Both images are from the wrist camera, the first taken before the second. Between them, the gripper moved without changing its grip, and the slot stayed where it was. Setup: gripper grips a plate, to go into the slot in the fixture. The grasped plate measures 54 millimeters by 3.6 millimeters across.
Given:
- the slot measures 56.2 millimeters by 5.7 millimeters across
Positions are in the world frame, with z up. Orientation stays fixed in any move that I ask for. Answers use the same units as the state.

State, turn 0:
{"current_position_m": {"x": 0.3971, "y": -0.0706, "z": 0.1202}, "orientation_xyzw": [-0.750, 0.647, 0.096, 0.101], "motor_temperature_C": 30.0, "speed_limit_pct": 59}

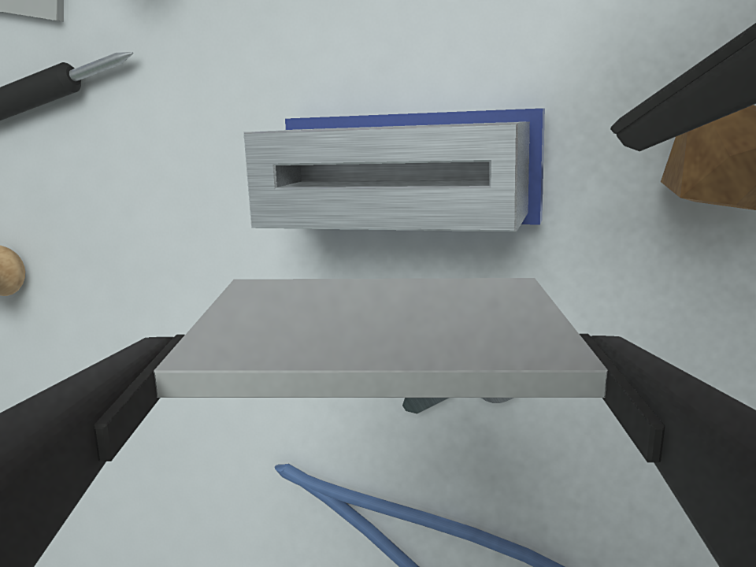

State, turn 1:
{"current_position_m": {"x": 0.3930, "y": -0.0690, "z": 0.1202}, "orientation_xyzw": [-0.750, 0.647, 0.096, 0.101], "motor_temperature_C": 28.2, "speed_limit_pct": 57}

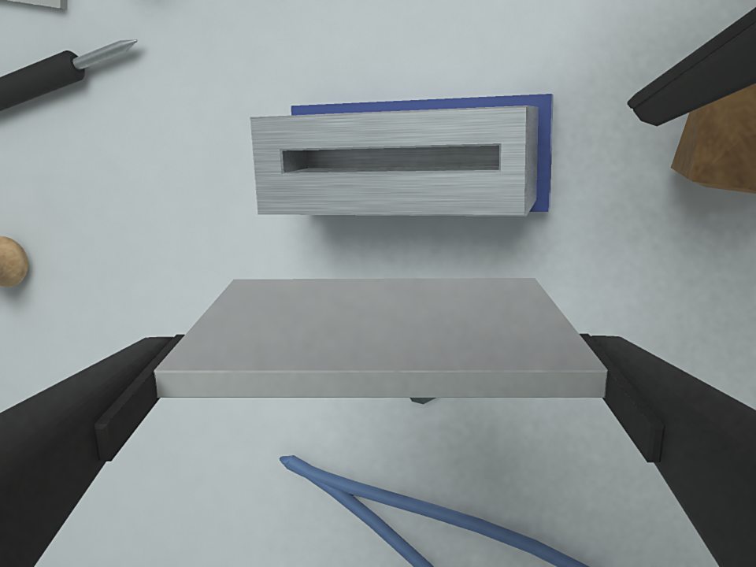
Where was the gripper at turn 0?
{"x": 0.3971, "y": -0.0706, "z": 0.1202}
